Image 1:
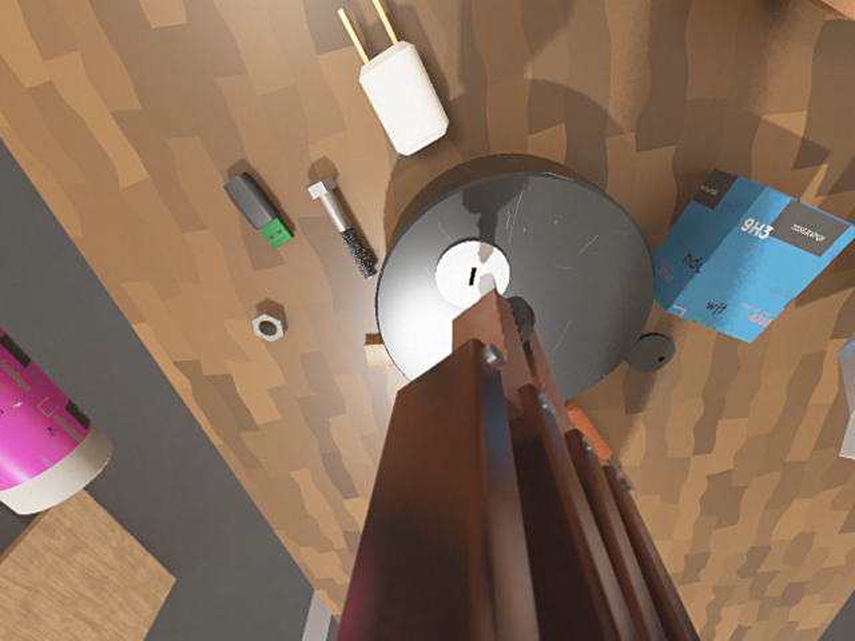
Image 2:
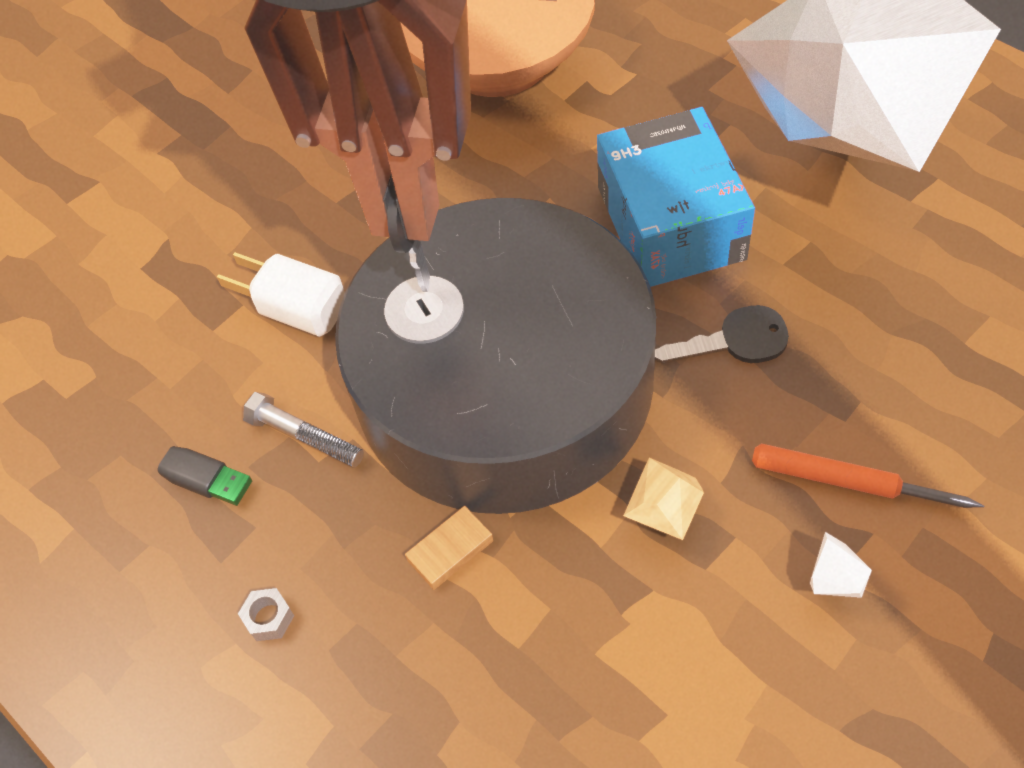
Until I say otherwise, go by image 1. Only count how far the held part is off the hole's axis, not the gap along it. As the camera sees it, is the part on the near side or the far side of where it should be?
the near side

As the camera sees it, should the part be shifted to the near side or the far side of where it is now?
the far side

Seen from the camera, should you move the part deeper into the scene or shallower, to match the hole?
Deeper

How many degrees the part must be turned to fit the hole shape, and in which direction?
40° counterclockwise

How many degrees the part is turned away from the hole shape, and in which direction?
40° clockwise

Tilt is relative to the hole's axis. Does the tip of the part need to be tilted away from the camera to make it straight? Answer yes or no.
no

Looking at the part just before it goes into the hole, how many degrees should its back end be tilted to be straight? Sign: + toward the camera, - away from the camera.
-3°

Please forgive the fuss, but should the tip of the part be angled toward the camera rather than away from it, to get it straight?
Yes

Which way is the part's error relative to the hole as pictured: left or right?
Right

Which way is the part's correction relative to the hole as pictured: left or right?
Left
